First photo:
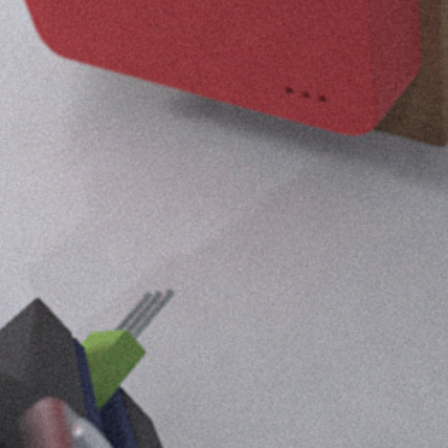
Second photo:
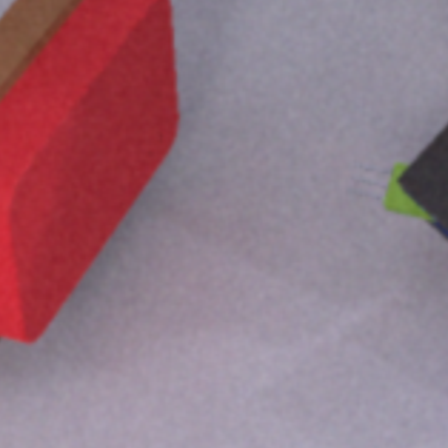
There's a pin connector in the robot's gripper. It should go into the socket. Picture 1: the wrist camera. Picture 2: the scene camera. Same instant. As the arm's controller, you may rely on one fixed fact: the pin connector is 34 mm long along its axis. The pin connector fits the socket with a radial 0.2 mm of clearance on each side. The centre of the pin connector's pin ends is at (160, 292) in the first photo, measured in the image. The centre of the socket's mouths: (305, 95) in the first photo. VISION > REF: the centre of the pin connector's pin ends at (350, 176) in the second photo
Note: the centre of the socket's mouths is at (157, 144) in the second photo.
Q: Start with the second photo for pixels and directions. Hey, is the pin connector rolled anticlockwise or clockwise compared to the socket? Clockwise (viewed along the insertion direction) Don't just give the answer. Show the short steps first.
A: Across its tip, its midline runs from (346, 191) to (355, 162)
Matched to the socket, that would run from (345, 186) to (356, 167)
So it's rolled about 35° anticlockwise
Final answer: Anticlockwise
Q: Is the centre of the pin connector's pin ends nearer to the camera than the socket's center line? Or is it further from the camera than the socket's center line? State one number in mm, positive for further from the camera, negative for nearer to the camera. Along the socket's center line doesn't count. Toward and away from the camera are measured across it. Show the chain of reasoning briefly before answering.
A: The second photo: tip at (350, 176), socket at (157, 144)
The first photo: tip at (160, 292), socket at (305, 95)
Let g be the gap along the axis, d the offset away from the second photo's camera, and s the offset downward in the second photo
s ≈ -2.1 mm
In the second photo it looks 36.1 mm out along the axis: 0.94 g + 0.35 d = 36.1
In the first photo it looks 2.4 mm across the axis (right is positive): 1.0 d - 0.07 s = 2.4
Solving: g = 37.6 mm, d = 2.3 mm
Final answer: 2.3
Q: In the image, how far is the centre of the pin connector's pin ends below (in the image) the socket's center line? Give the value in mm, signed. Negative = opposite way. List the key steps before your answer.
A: Tip at (350, 176), socket at (157, 144)
Gap along the axis ≈ 37.7 mm
Pushed straight in, it lands at (163, 134)
Its miss has a component of 10.9 px toward the top of the picture
Scale that way ≈ 5.29 px/mm
Offset = 10.9 / 5.29 = 2.1 mm
Final answer: -2.1
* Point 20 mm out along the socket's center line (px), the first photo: (224, 188)
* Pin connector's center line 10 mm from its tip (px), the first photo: (107, 354)
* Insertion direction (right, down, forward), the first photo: [0.65, -0.63, 0.42]
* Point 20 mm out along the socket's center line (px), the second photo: (256, 166)
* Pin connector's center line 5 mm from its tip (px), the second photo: (376, 182)
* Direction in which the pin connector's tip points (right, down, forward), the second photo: [-0.95, -0.22, 0.23]
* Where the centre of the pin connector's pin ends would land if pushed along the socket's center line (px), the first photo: (325, 100)
